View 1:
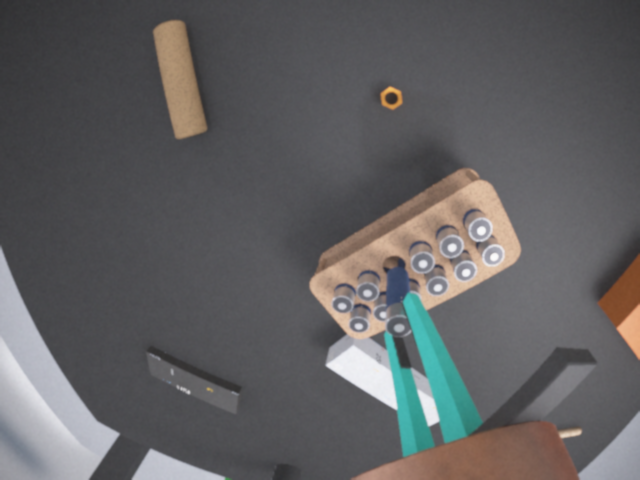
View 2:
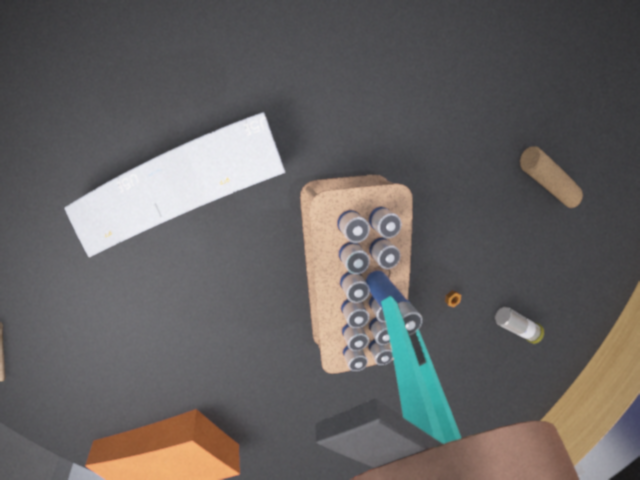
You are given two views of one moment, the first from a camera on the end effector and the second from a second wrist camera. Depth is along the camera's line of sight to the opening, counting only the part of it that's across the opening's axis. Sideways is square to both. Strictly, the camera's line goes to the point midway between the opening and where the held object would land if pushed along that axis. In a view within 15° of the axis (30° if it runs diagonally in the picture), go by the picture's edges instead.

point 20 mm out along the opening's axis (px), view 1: (394, 282)
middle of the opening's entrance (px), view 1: (394, 266)
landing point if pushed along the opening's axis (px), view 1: (397, 272)
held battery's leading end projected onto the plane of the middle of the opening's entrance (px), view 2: (372, 276)
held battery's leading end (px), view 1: (397, 276)
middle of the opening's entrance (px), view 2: (379, 276)
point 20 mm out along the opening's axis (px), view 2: (391, 290)
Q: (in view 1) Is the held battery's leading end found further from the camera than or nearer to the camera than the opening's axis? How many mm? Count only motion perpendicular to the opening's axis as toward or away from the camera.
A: further, 4.5 mm
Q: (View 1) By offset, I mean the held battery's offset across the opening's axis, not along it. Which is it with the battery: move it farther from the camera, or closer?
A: Move it closer to the camera, 4.5 mm.
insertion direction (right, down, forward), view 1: [0.19, -0.41, 0.89]
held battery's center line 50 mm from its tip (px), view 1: (399, 326)
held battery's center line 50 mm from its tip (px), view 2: (410, 324)
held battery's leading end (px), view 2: (375, 280)
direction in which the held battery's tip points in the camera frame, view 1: [0.19, -0.41, 0.89]
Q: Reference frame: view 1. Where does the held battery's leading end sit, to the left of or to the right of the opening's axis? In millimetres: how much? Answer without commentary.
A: right, 1.9 mm
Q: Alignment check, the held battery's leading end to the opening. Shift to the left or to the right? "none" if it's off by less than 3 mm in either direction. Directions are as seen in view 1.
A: none
